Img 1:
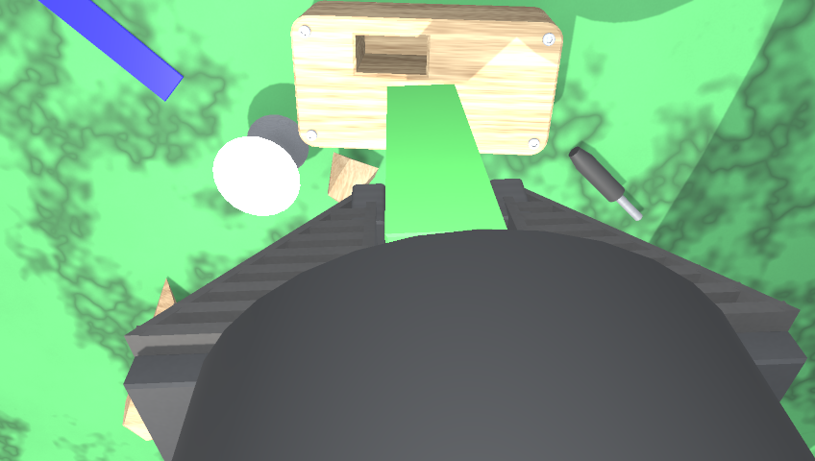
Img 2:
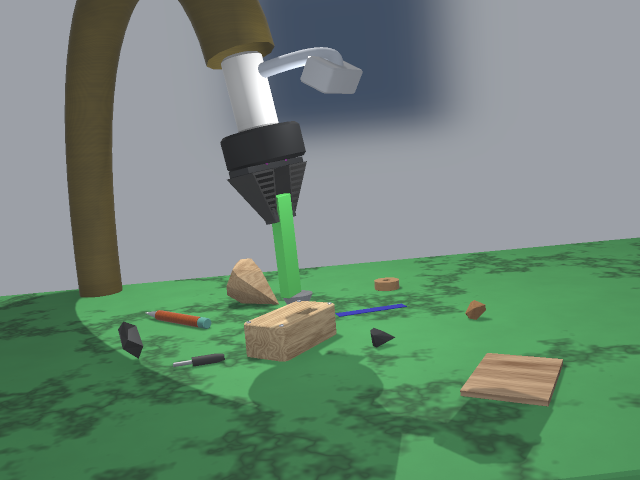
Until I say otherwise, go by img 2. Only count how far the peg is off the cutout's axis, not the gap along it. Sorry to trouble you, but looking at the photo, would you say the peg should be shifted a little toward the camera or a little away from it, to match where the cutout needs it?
away

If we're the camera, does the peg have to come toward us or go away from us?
away from us

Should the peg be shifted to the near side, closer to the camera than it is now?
No

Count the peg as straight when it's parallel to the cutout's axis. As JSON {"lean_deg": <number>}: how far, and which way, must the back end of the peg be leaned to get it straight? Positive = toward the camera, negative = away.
{"lean_deg": -4}

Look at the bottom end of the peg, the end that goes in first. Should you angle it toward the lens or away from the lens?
toward

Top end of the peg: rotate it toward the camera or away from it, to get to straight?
Away

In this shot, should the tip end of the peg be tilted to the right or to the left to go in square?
It should be tilted to the left.

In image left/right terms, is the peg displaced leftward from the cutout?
Yes

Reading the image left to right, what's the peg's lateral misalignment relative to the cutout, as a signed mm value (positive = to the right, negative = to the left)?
-15 mm
